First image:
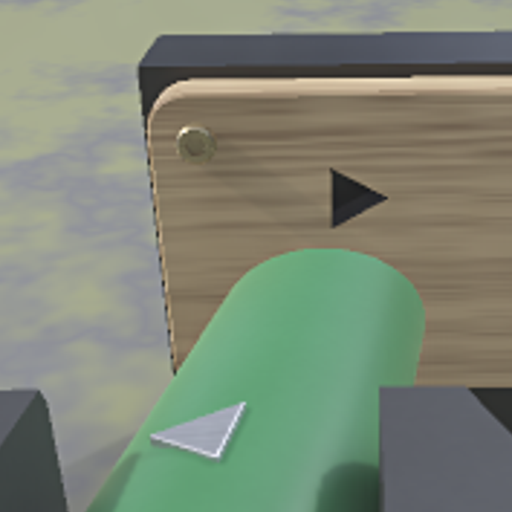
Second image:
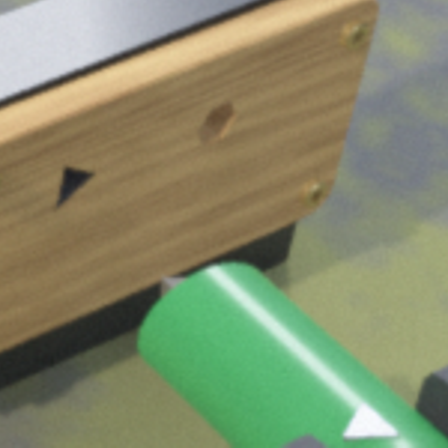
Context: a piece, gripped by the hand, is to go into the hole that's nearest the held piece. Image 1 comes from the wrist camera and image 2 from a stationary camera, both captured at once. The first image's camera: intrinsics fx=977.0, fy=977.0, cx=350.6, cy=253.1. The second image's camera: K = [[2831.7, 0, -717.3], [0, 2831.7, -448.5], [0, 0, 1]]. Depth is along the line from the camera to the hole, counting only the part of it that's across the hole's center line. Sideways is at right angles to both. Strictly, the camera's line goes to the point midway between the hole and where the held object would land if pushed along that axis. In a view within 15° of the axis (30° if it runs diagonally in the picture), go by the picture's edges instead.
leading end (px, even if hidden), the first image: x=332, y=298
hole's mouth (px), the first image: x=350, y=198
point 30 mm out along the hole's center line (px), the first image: x=348, y=343
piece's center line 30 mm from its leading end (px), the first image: x=254, y=483
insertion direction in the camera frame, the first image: [0.00, -0.46, 0.89]
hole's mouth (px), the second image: x=72, y=183
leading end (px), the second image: x=174, y=291
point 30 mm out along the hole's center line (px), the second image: x=244, y=329
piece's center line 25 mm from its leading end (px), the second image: x=308, y=416
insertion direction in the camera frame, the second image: [-0.49, -0.42, 0.76]
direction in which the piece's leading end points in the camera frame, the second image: [-0.36, -0.36, 0.86]
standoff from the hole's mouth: 20.2 mm
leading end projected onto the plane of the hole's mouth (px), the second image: x=61, y=194
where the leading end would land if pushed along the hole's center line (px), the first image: x=336, y=208
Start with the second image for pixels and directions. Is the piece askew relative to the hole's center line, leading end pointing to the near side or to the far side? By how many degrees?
far side, 10°
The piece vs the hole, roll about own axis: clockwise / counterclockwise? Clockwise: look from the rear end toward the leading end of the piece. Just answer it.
counterclockwise
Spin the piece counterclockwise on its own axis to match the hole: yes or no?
no
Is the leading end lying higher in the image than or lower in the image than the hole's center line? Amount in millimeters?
lower, 2.0 mm
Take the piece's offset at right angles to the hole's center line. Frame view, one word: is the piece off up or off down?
down
